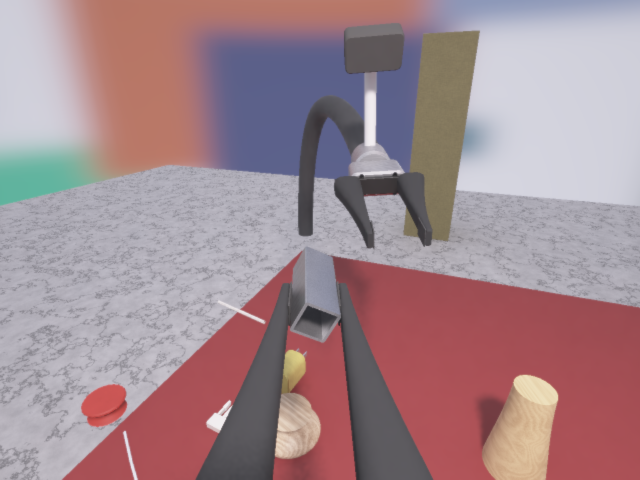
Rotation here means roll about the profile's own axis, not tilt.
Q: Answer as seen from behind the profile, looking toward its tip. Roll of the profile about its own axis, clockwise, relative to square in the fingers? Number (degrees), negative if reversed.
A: +26.6

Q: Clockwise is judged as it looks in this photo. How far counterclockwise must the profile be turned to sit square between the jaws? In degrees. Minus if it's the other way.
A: +26.6

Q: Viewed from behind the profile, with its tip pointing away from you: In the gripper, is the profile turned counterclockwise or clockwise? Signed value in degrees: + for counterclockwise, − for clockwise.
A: -26.6

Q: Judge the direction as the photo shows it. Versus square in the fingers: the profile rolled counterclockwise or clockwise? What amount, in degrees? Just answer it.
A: 26.6° clockwise
